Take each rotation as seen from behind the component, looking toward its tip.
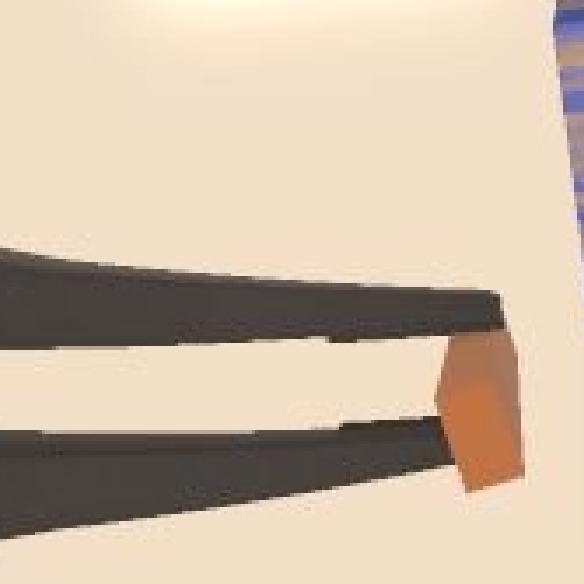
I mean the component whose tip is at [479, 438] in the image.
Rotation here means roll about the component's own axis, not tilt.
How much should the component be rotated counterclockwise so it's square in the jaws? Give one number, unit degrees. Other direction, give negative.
13
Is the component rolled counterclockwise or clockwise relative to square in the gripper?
Clockwise
